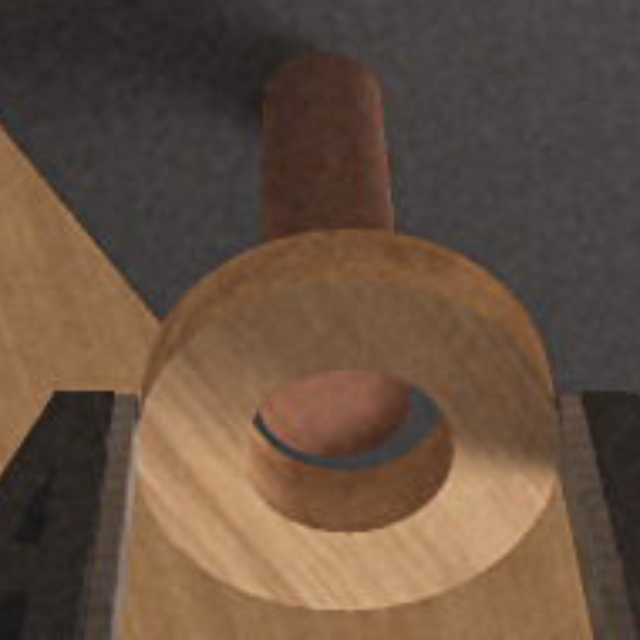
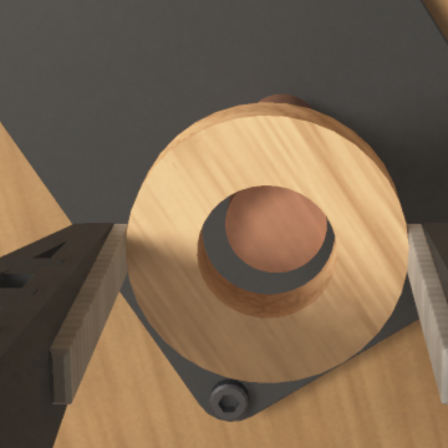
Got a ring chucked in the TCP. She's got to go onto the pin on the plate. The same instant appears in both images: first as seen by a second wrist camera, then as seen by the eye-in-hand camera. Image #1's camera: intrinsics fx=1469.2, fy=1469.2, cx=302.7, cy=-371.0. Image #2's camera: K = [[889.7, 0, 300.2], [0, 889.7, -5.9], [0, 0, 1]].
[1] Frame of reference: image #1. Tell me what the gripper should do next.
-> It's lined up and straight, so push it straight on.
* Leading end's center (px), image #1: (345, 393)
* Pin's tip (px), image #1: (334, 398)
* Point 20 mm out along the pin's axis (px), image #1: (344, 635)
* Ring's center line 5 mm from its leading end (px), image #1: (348, 444)
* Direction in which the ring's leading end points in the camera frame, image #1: [-0.01, -0.31, 0.95]
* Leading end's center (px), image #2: (268, 231)
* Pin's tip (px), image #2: (276, 224)
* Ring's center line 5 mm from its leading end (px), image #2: (267, 249)
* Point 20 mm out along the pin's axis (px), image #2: (270, 304)
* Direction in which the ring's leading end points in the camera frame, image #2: [0.00, -0.15, 0.99]
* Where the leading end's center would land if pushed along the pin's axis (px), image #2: (268, 231)
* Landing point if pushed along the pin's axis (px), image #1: (345, 390)
